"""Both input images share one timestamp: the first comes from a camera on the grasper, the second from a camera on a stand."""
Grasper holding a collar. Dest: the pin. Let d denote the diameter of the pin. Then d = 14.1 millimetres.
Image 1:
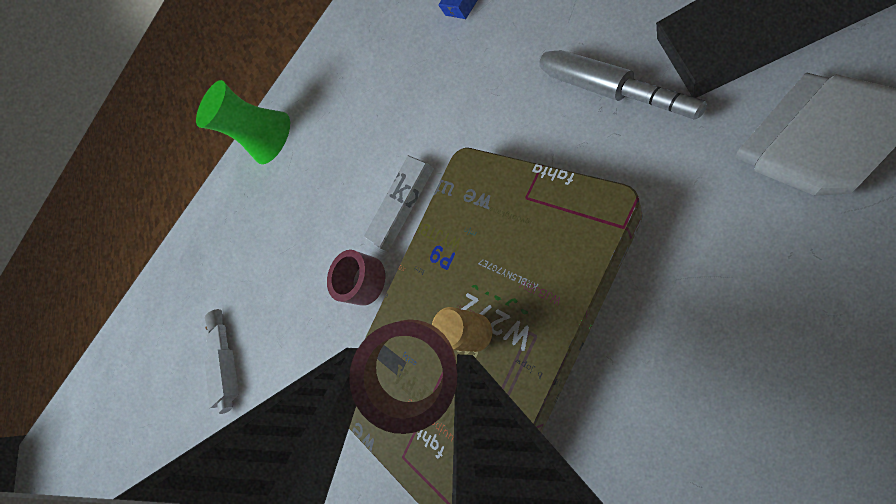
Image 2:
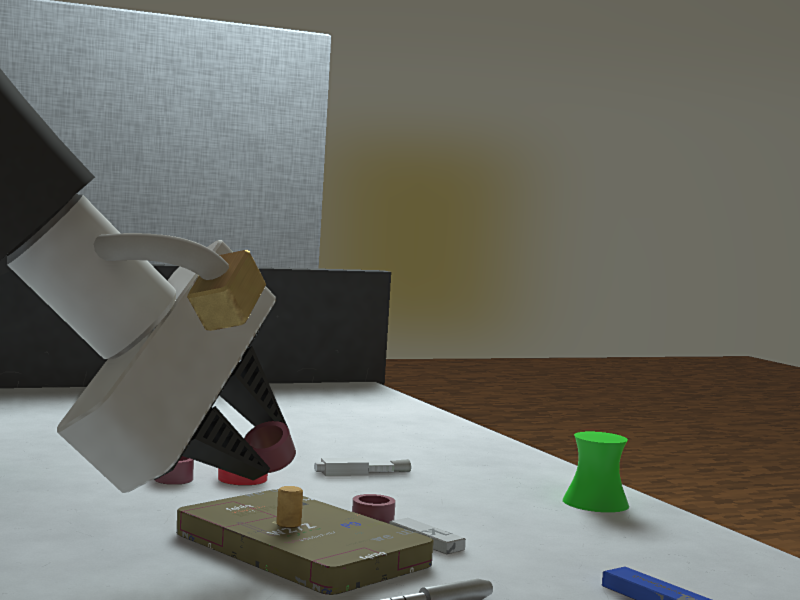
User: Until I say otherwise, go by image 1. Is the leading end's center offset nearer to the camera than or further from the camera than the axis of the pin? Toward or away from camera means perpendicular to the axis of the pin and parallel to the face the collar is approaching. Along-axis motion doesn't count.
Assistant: Further

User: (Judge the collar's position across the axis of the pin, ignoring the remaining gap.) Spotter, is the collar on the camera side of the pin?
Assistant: No

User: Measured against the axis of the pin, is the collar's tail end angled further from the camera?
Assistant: No

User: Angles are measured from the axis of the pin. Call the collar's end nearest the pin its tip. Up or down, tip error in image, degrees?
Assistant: Up 6°

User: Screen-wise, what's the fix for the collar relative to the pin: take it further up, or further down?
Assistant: Take it further up on the screen.
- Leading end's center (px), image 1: (410, 366)
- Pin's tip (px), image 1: (447, 327)
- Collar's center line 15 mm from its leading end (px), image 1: (403, 376)
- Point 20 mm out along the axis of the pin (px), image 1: (410, 322)
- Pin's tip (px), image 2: (290, 488)
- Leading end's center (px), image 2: (273, 457)
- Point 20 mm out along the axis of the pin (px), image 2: (292, 453)
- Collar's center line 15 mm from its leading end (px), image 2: (266, 437)
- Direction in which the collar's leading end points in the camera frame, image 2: [0.21, 0.82, 0.54]
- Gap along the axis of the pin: 16.1 mm
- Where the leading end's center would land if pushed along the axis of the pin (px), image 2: (271, 485)
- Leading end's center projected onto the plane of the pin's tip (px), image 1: (440, 366)
